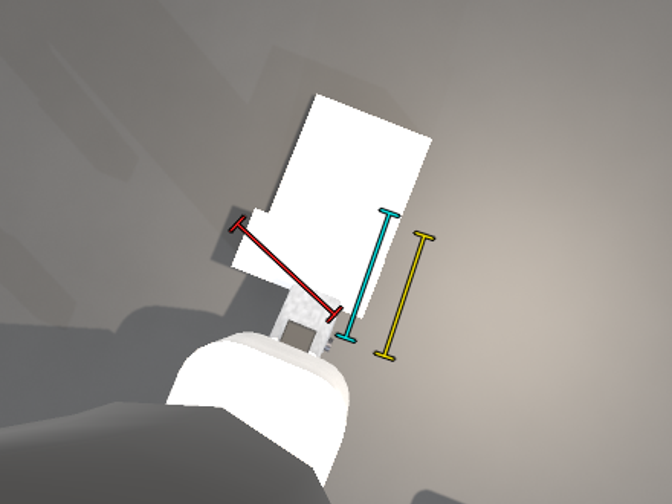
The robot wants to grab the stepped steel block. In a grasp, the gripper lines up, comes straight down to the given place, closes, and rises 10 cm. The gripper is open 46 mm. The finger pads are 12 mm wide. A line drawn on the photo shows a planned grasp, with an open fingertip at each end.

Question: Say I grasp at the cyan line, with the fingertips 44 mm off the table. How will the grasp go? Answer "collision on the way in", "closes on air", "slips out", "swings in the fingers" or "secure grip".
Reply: secure grip
